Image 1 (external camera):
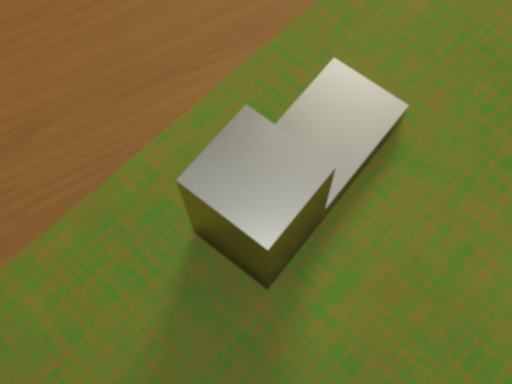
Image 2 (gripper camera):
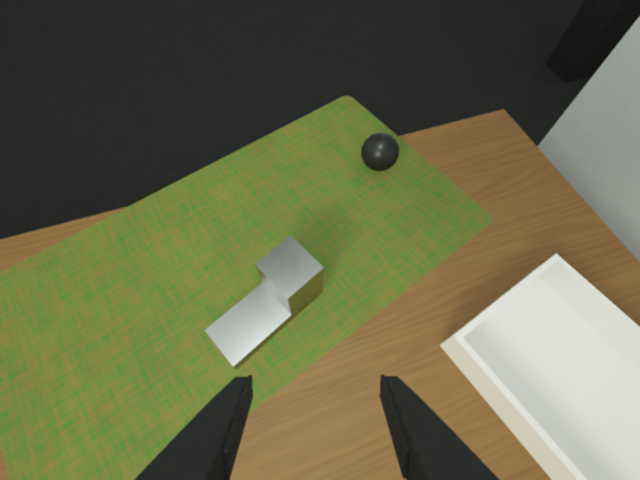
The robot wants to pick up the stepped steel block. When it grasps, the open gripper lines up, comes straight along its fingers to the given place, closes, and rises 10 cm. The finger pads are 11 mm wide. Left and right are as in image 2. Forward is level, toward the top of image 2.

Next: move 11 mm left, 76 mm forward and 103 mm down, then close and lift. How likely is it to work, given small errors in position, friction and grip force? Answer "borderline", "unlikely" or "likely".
unlikely

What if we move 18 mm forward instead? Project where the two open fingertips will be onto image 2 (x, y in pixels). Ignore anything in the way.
[256, 342] and [376, 341]

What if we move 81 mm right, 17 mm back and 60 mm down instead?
[416, 431] and [512, 431]
